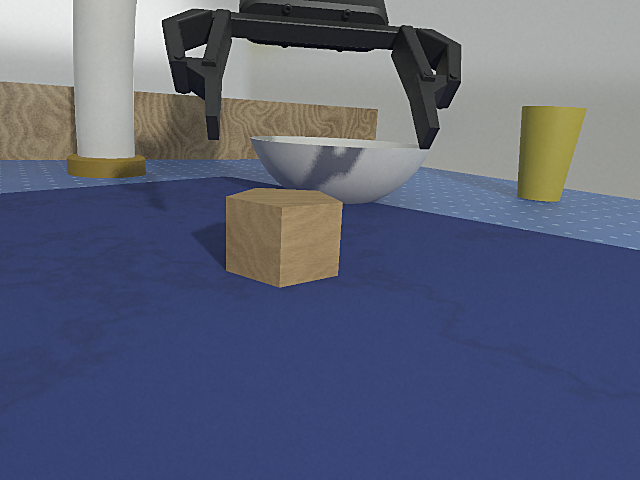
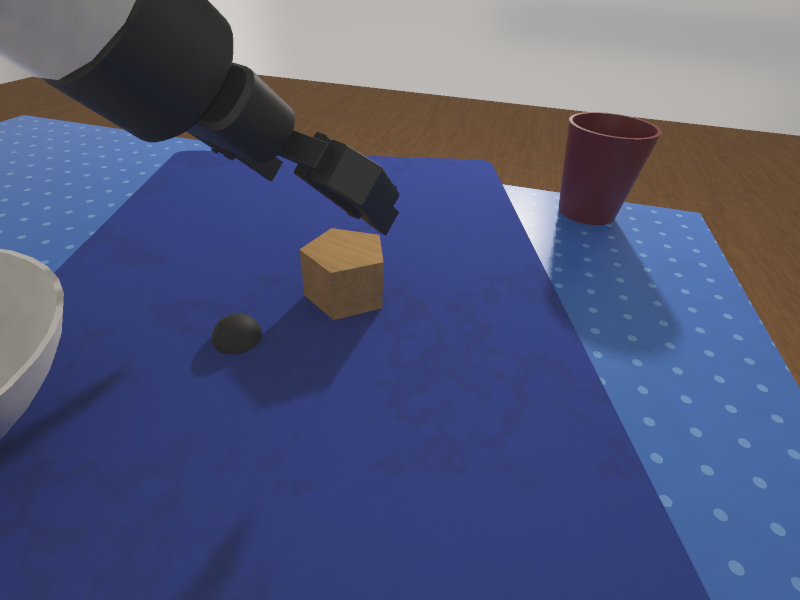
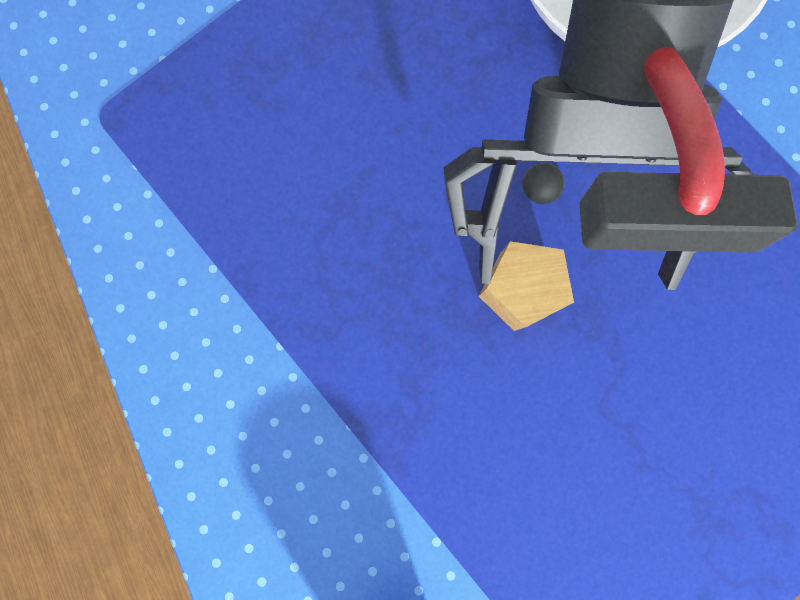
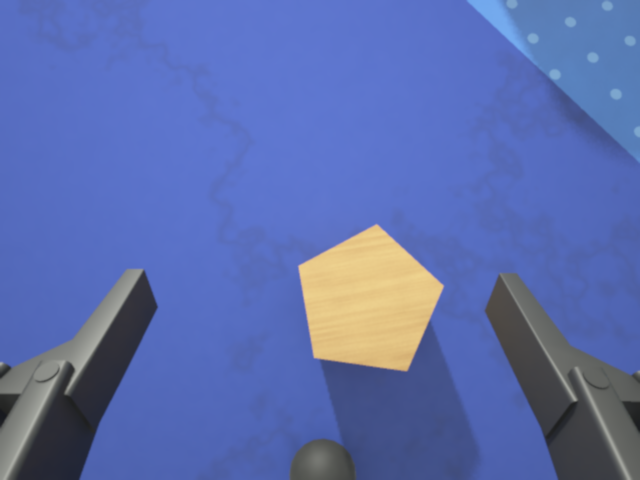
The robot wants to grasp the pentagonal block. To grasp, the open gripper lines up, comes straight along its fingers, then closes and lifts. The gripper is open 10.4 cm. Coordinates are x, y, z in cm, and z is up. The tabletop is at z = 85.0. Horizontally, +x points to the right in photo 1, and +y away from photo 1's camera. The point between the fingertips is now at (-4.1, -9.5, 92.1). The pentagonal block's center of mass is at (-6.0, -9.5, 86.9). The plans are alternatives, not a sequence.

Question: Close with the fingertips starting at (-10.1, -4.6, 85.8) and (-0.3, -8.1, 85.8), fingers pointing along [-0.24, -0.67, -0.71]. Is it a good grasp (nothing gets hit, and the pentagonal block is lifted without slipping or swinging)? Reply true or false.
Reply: false

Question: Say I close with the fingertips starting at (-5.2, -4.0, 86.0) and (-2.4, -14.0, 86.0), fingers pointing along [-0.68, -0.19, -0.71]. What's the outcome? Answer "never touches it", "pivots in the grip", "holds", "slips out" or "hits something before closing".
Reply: holds

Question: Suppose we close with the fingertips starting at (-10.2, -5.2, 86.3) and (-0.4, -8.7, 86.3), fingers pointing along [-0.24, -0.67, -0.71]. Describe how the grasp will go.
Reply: It slips out as the fingers close.
